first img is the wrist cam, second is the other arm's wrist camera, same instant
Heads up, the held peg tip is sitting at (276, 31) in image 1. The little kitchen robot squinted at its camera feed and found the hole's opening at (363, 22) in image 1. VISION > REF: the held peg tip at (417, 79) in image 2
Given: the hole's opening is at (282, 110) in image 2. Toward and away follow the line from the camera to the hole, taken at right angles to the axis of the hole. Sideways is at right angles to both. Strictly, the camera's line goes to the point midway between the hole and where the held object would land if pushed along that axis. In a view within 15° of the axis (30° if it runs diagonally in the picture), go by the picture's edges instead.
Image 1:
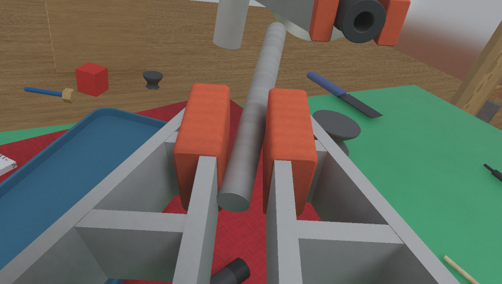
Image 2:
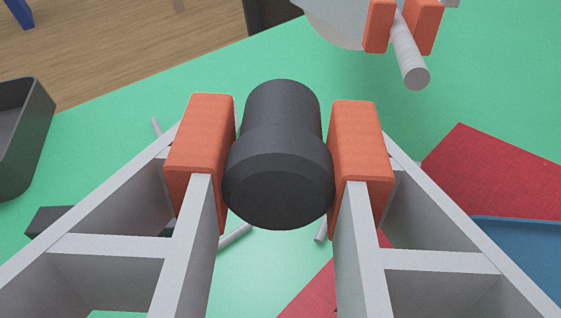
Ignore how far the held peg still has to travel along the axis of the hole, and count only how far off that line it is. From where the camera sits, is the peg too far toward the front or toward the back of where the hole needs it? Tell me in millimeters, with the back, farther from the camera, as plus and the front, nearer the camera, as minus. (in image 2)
+12 mm
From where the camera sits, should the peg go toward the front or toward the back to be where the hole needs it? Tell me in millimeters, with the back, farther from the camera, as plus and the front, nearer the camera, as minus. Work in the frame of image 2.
-12 mm
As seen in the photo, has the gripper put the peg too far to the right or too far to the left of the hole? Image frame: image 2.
It has put it too far to the right.
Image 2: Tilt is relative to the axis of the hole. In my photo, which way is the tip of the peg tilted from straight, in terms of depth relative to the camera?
Toward the camera
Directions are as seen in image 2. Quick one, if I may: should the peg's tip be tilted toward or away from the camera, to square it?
Away
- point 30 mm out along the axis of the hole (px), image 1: (389, 52)
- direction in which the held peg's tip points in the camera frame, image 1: [0.17, -0.71, 0.68]
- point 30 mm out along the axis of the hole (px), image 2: (285, 48)
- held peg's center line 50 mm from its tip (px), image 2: (397, 28)
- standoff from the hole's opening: 17 mm
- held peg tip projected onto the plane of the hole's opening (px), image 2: (435, 119)
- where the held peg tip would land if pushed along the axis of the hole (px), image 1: (274, 16)
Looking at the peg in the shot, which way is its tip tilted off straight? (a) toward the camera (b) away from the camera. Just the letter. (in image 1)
a
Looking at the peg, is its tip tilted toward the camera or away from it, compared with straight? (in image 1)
toward
